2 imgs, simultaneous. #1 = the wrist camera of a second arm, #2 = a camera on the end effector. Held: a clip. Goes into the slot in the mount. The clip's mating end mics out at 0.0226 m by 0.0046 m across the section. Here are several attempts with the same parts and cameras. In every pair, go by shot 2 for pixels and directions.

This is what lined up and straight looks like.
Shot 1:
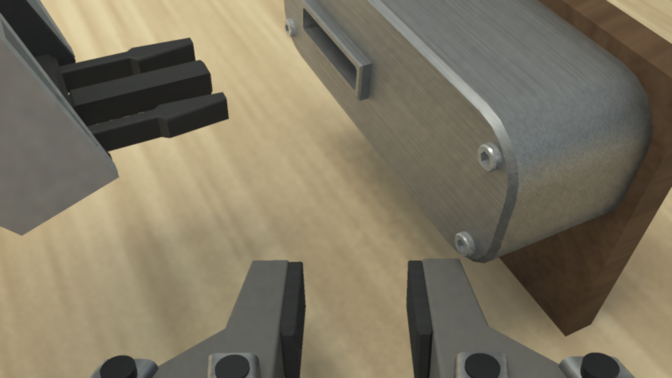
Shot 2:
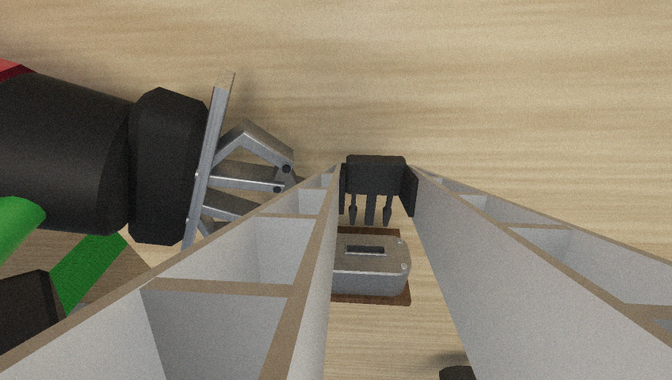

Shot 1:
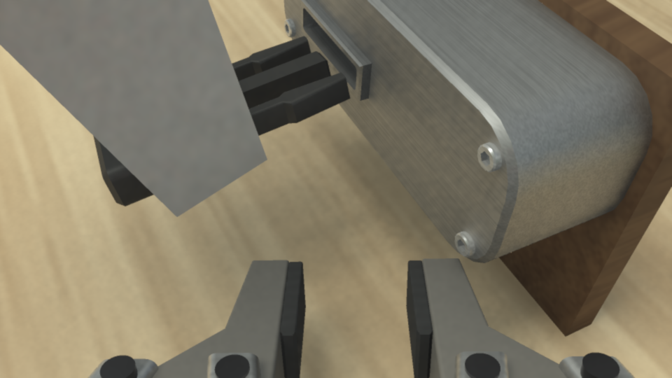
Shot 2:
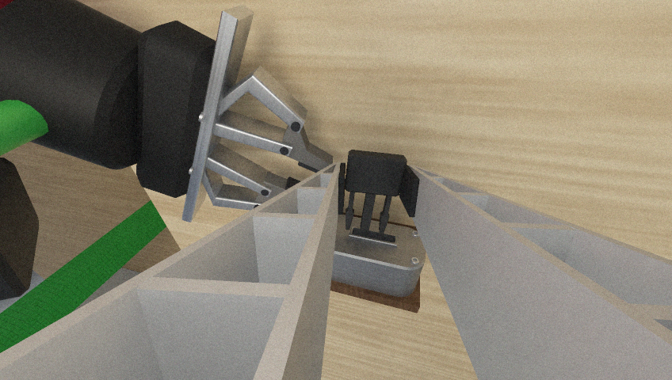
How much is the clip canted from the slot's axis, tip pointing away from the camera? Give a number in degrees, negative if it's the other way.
-10
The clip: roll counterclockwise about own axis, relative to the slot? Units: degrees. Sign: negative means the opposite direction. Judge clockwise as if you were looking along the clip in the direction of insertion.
11
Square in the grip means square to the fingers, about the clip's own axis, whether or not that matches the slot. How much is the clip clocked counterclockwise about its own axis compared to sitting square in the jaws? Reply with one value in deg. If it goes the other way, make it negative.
0
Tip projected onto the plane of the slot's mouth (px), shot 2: [363, 233]
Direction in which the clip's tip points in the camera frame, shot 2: [-0.09, 0.87, 0.48]
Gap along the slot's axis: 3 mm
